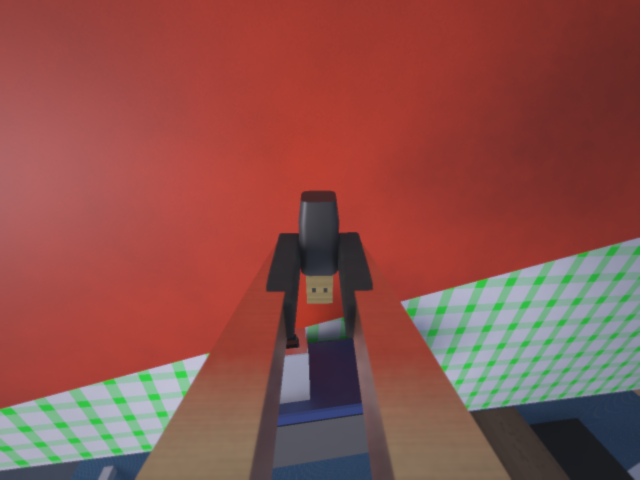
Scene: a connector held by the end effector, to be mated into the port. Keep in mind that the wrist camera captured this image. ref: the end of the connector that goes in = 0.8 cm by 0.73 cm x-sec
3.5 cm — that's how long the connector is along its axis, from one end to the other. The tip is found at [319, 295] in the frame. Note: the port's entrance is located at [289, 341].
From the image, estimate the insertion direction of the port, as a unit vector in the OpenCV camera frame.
[0.00, 0.87, 0.48]
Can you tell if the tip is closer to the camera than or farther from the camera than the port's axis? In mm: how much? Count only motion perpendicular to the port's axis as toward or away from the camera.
16 mm closer
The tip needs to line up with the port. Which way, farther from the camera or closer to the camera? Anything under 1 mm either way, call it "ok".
Farther
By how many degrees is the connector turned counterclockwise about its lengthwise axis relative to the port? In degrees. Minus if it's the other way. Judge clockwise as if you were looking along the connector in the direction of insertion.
-7
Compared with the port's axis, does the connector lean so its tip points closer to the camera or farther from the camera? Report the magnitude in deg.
1 degree farther
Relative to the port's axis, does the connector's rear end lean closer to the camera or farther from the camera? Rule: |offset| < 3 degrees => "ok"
ok
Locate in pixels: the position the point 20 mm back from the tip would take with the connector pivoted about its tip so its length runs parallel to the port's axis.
[319, 243]
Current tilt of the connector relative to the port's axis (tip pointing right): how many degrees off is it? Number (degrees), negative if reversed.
1
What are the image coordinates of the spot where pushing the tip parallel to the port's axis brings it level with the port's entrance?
[319, 371]
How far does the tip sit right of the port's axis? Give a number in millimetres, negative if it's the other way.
12
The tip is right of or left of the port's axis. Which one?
Right
